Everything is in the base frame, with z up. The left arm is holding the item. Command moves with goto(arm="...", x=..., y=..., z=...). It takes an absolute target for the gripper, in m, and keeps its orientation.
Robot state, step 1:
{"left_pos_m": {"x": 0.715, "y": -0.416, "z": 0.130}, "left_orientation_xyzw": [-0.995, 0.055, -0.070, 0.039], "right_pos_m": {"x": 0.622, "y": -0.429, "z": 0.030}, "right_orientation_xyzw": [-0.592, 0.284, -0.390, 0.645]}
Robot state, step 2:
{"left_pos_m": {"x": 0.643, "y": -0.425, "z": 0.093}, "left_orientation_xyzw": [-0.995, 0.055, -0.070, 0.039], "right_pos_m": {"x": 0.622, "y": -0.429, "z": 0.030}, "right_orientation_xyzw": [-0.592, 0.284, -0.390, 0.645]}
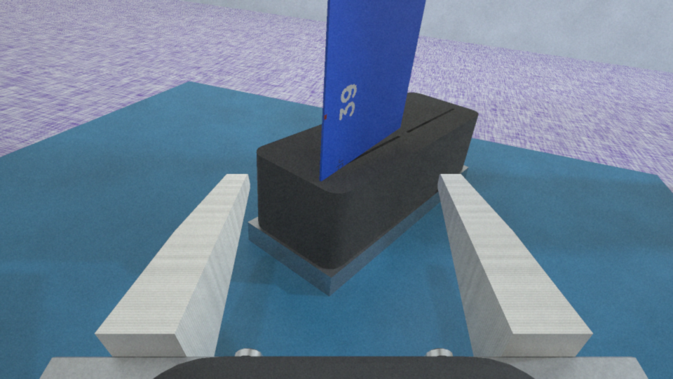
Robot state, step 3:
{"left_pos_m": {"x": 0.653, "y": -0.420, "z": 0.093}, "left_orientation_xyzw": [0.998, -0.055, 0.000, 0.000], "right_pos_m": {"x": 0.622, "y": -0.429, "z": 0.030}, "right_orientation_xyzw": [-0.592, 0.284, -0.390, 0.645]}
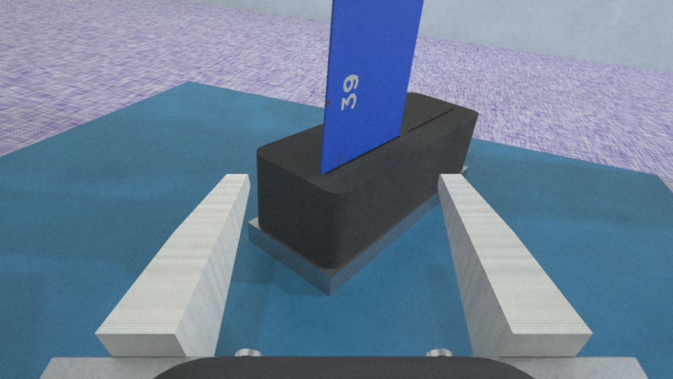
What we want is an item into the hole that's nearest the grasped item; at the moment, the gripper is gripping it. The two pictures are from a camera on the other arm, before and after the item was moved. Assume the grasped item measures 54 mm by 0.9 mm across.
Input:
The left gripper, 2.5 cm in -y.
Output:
goto(arm="left", x=0.653, y=-0.445, z=0.093)
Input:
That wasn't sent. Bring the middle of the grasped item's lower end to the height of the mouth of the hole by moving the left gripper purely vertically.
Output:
goto(arm="left", x=0.653, y=-0.420, z=0.090)
